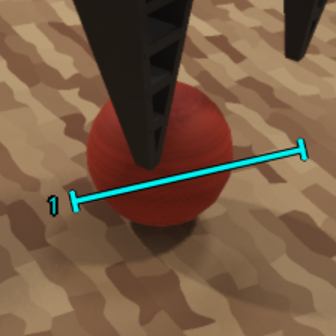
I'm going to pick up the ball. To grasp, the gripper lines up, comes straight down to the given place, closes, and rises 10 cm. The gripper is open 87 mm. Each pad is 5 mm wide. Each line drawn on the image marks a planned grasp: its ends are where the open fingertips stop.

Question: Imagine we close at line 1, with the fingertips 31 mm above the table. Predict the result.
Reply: It slips out as the fingers close.
